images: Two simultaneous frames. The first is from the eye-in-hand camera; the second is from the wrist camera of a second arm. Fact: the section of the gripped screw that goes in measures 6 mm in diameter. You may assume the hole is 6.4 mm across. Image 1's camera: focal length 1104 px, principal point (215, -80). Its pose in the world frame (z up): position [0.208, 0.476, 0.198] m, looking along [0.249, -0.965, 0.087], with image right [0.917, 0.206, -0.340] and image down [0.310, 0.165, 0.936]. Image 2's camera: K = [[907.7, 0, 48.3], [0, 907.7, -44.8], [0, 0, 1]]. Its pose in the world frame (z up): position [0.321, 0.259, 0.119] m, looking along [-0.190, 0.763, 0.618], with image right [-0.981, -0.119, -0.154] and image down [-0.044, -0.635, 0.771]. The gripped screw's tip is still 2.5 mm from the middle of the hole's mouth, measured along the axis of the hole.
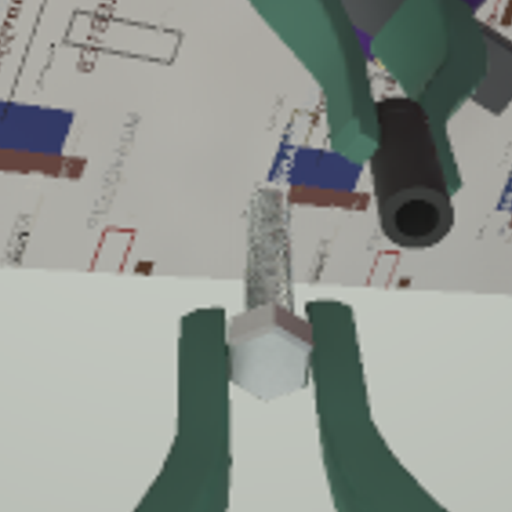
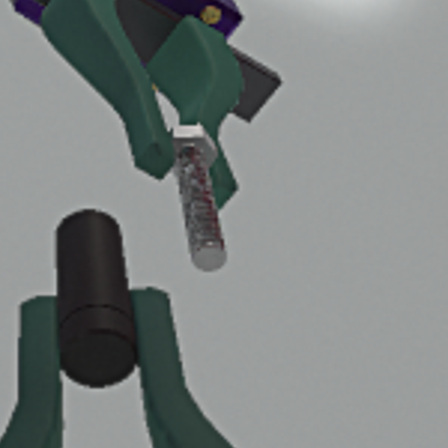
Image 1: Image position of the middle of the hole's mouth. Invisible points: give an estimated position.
(416, 218)

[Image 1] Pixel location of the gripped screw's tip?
(268, 205)

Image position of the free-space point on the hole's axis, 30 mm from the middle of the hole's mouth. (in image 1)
(453, 380)

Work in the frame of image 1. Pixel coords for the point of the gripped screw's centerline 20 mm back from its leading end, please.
(269, 299)

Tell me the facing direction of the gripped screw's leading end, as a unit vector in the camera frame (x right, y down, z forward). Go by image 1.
[0.04, -0.33, 0.94]

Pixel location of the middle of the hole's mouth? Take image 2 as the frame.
(88, 236)

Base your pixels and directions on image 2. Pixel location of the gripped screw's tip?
(209, 259)

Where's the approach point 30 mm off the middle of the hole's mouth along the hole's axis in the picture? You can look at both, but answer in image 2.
(78, 129)

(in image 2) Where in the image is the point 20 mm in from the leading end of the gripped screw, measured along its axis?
(194, 180)

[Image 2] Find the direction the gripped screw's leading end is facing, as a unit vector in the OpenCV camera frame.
[-0.02, 0.41, -0.91]

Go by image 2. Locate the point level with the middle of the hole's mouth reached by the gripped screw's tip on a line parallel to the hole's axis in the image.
(212, 269)

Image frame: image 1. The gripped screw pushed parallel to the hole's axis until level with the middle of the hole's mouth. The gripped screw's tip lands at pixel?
(268, 194)

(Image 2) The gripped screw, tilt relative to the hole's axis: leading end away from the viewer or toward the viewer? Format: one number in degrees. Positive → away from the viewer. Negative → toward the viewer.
1.4

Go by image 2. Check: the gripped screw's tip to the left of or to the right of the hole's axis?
Right

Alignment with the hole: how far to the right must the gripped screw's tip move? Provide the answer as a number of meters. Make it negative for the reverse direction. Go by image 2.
-0.0185

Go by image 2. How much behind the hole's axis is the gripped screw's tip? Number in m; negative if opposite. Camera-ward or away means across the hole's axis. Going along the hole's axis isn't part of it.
0.0106

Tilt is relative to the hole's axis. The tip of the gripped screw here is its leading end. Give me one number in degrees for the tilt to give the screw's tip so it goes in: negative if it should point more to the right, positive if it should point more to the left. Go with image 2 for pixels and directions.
-2.5°

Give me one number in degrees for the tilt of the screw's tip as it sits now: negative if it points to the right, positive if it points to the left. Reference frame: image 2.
+2.5°
